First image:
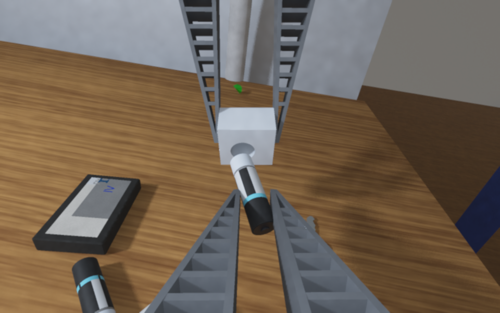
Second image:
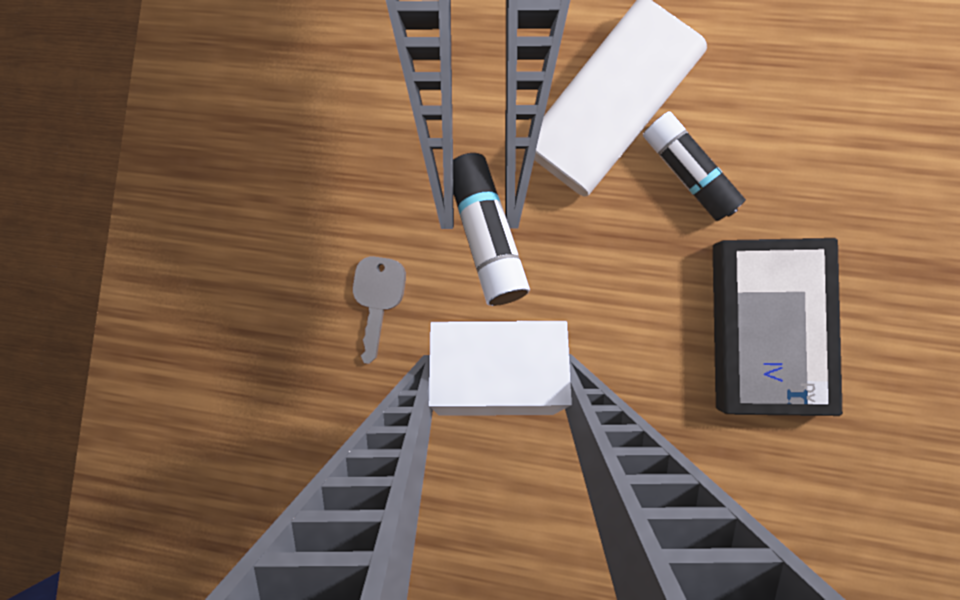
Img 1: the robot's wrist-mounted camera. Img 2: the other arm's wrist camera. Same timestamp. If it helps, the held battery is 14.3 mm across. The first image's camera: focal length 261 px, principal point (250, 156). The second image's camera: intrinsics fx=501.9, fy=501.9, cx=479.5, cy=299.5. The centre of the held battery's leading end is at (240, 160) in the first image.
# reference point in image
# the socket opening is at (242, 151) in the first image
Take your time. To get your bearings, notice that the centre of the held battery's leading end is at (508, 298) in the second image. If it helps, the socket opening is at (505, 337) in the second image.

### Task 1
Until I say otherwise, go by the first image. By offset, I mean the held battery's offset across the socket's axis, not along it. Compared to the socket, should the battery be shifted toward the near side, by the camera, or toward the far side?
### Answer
Toward the far side, 3.6 mm.
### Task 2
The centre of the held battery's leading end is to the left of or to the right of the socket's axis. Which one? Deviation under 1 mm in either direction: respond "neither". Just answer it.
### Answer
left
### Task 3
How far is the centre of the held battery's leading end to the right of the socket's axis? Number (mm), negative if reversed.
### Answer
-1.3
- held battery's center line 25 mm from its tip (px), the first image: (251, 191)
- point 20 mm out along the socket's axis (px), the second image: (503, 278)
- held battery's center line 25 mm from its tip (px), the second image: (486, 228)
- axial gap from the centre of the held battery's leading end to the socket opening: 12.0 mm
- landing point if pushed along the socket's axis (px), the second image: (509, 335)
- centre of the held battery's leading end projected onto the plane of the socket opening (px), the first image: (241, 147)
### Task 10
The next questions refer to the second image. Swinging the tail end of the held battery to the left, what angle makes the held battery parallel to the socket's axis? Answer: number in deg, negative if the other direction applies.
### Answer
-16
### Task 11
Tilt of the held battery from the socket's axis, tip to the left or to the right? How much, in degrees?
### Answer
16° right
